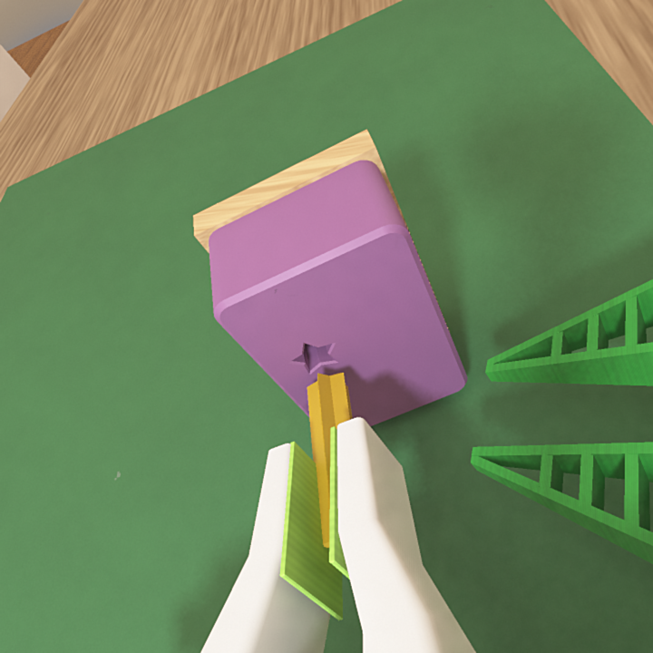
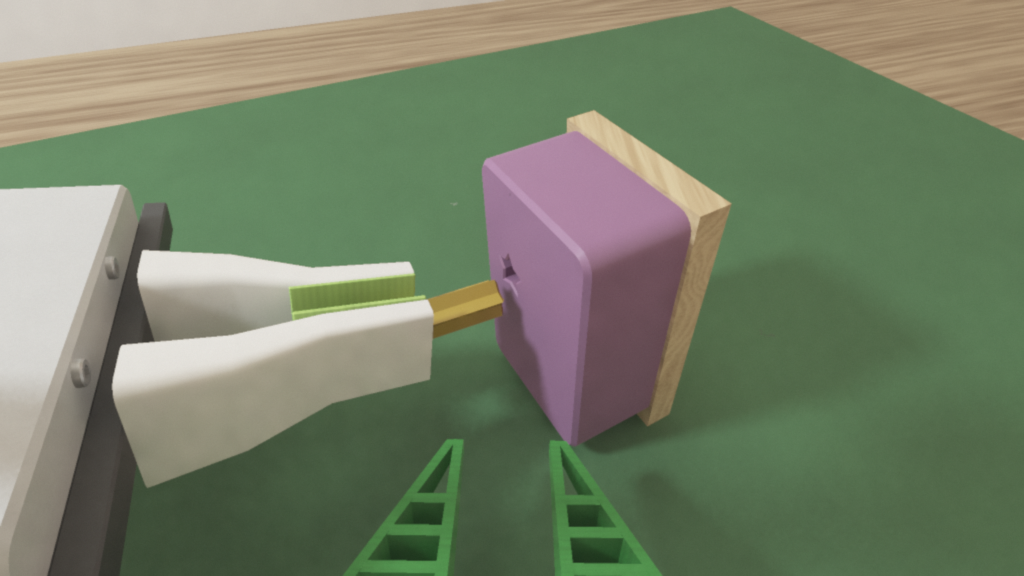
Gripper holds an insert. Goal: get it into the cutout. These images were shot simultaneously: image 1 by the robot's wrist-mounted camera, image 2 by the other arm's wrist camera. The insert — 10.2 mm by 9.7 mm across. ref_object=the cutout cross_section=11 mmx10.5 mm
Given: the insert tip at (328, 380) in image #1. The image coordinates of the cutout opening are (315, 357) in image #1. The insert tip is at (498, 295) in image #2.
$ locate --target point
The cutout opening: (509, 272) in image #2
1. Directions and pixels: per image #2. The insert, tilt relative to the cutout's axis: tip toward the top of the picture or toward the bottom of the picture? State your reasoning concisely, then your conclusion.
Tip at (498, 295)
10 mm back along its center line: (462, 306)
If it were straight, that would be at (463, 309)
The difference has a component of 3.1 px toward the top of the picture
At about 3.96 px/mm, that's 3.1 / 3.96 = 0.8 mm
Its back end leans asin(0.8 / 10) = 5° that way, so its tip points toward the bottom of the picture
Answer: Down
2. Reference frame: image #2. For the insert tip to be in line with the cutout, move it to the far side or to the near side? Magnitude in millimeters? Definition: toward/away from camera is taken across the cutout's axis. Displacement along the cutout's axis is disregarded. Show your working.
Image #2: tip at (498, 295), cutout at (509, 272)
Image #1: tip at (328, 380), cutout at (315, 357)
Let g be the gap along the axis, d the offset away from image #2's camera, and s the offset downward in image #2
s ≈ 4.2 mm
In image #2 it looks 4.7 mm out along the axis: 0.94 g + 0.33 d - 0.01 s = 4.7
In image #1 it looks 1.8 mm across the axis (right is positive): -0.45 d + 0.89 s = 1.8
Solving: g = 3.5 mm, d = 4.3 mm
Answer: 4.3 mm to the near side
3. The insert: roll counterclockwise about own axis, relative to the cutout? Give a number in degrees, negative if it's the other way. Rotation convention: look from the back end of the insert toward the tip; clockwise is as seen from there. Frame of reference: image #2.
7
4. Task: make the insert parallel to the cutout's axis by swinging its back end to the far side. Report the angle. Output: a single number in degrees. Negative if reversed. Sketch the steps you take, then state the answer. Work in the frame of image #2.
Tip at (498, 295)
10 mm back along its center line: (462, 306)
If it were straight, that would be at (463, 309)
The difference has a component of 0.6 px to the far side
At about 0.93 px/mm, that's 0.6 / 0.93 = 0.6 mm
Its back end leans asin(0.6 / 10) = 3° that way, so its tip points to the near side
Answer: -3
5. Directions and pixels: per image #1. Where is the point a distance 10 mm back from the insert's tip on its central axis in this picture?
(332, 416)
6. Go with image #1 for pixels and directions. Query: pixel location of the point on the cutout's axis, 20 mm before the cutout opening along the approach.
(331, 428)
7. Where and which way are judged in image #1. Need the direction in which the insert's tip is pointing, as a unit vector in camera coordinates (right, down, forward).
[-0.11, -0.77, 0.63]
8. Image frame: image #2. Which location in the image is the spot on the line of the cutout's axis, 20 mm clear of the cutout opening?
(436, 302)
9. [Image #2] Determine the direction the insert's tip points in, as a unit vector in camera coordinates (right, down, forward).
[0.92, -0.29, 0.26]
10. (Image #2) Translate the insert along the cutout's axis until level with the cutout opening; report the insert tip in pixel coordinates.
(510, 290)
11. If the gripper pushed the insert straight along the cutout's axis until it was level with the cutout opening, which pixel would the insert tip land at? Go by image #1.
(325, 369)
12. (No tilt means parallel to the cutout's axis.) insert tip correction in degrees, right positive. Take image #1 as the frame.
-6
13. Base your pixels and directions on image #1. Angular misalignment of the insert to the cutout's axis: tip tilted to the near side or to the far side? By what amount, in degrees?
1° to the near side
